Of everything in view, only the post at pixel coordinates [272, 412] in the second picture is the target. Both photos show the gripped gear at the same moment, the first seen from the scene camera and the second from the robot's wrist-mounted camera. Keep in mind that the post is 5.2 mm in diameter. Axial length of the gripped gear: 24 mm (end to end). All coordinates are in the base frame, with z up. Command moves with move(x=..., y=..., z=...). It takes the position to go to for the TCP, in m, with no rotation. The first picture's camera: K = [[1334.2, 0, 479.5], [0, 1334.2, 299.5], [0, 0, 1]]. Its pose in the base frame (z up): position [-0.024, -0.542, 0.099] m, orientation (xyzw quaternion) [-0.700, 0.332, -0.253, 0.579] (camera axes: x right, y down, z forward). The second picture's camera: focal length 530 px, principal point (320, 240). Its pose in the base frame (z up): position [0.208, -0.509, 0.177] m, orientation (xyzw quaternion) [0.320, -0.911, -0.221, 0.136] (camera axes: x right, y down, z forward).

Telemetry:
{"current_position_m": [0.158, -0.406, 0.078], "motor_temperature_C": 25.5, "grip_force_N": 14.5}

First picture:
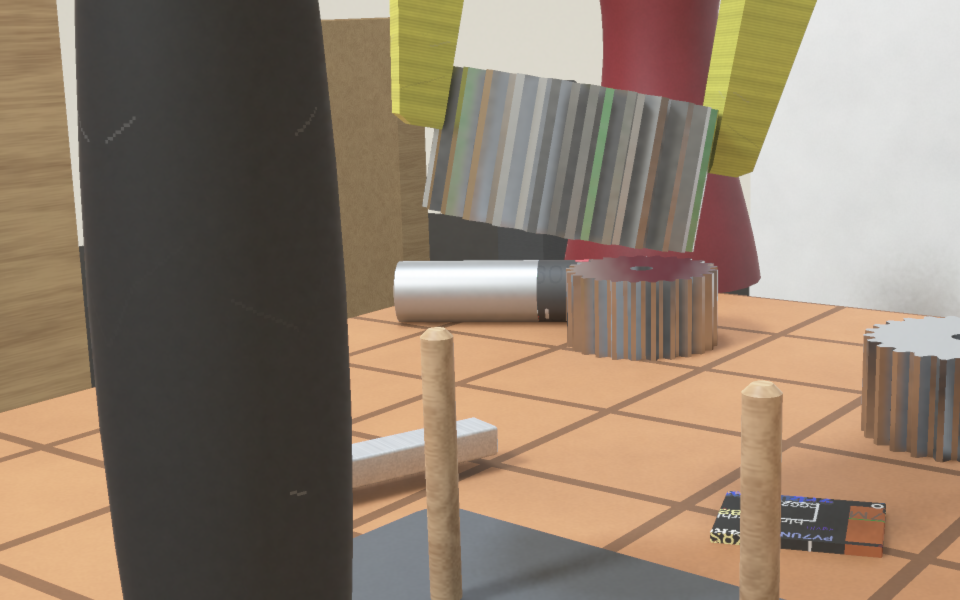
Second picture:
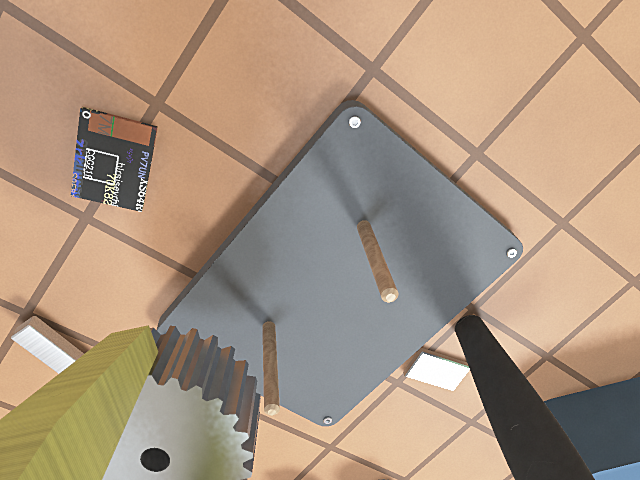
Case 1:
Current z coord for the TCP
0.078 m

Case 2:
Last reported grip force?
14.5 N

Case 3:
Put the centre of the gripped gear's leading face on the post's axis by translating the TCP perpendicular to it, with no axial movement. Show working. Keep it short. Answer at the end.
Now at [0.158, -0.406, 0.078]
Move by [-0.033, -0.001, 0.000]
x: 0.158 - 0.033 = 0.125
y: -0.406 - 0.001 = -0.407
z: 0.078 + 0.000 = 0.078
Answer: move(x=0.125, y=-0.407, z=0.078)
